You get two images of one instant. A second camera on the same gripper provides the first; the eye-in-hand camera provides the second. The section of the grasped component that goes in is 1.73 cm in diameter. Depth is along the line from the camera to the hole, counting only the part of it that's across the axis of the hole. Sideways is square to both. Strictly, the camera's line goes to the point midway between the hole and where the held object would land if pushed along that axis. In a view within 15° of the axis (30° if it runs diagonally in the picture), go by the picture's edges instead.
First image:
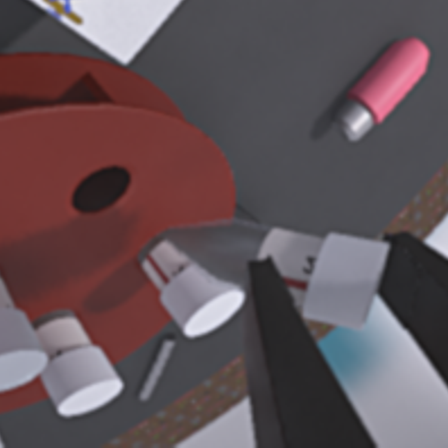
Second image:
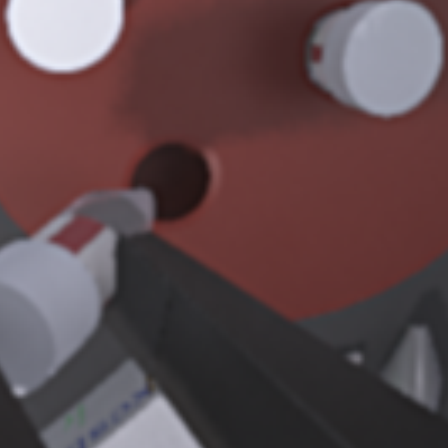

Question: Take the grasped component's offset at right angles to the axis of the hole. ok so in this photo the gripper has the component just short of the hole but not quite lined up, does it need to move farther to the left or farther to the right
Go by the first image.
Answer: farther to the left
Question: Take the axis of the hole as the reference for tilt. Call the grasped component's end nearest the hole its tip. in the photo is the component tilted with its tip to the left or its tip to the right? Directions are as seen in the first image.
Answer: left
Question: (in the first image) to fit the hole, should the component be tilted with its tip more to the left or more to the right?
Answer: right
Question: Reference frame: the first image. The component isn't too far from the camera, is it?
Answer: Yes, it is.
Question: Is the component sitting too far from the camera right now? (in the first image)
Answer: Yes
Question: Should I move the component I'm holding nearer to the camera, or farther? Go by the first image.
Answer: I should move it nearer.
